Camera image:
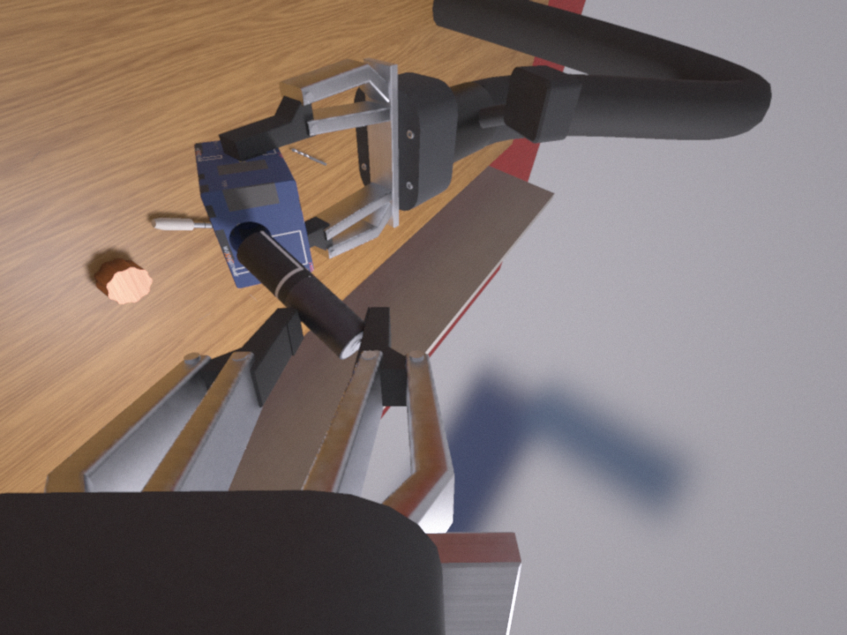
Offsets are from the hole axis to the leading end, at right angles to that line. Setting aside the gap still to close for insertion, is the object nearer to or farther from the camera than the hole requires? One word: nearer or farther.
nearer
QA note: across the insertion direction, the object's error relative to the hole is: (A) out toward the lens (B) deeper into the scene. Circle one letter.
A
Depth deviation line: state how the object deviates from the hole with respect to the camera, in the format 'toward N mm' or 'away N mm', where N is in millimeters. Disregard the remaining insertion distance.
toward 2.4 mm
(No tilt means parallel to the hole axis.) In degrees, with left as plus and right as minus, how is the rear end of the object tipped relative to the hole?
-26°
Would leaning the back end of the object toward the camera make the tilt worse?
No
